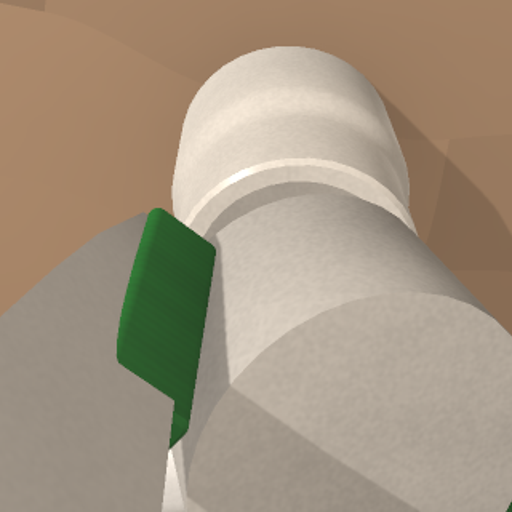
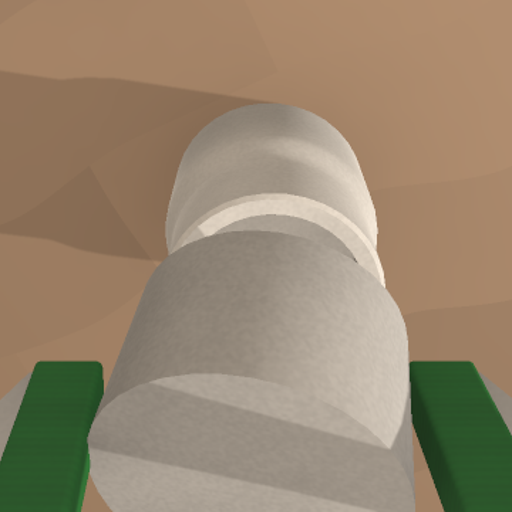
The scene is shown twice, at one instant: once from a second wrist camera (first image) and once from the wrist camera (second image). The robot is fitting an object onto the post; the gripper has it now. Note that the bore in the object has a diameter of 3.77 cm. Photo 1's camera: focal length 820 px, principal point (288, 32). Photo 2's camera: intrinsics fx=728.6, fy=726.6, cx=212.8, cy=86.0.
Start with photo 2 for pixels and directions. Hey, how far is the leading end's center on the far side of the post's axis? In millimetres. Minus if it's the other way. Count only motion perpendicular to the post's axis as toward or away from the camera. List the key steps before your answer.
Photo 2: leading end at (269, 334), post at (273, 297)
Photo 1: leading end at (302, 331), post at (298, 273)
Let g be the gap along the axis, d the offset away from photo 2's camera, and s the offset to the right in photo 2
s ≈ -0.8 mm
In photo 2 it looks 5.3 mm out along the axis: 0.53 g + 0.85 d = 5.3
In photo 1 it looks 7.6 mm out along the axis: 0.57 g - 0.62 d - 0.54 s = 7.6
Solving: g = 11.5 mm, d = -1.0 mm
Answer: -1.0
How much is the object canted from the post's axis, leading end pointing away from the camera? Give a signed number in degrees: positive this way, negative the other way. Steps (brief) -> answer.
If it were straight, the object would be seen about 35° from end-on
It's seen about 48° from end-on
Its tail end leans 48 - 35 = 13° away from the camera, so its leading end points toward the camera
Answer: -13
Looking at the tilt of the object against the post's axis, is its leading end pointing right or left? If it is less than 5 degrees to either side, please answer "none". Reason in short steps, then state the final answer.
Leading end at (269, 334)
20 mm back along its center line: (249, 454)
If it were straight, that would be at (273, 430)
The difference has a component of 24.4 px left
At about 7.94 px/mm, that's 24.4 / 7.94 = 3.1 mm
Its tail end leans asin(3.1 / 20) = 9° that way, so its leading end points right
Answer: right
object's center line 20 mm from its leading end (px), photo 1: (356, 432)
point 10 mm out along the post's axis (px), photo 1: (301, 316)
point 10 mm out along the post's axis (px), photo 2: (274, 333)
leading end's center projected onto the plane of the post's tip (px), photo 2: (268, 292)
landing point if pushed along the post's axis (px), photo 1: (298, 280)
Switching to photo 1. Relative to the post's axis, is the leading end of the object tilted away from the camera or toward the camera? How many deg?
away, 3 degrees
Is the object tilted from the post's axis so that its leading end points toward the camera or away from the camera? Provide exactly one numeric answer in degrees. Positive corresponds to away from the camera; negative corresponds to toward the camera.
3
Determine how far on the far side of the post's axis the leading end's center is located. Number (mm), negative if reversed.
1.2
